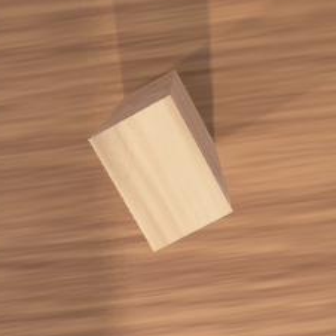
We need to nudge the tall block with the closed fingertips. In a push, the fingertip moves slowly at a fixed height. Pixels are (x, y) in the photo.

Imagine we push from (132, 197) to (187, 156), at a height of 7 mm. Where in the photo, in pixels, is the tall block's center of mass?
(166, 142)

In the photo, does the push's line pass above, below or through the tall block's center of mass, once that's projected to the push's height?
Below it

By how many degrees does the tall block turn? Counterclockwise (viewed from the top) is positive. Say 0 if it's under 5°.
32
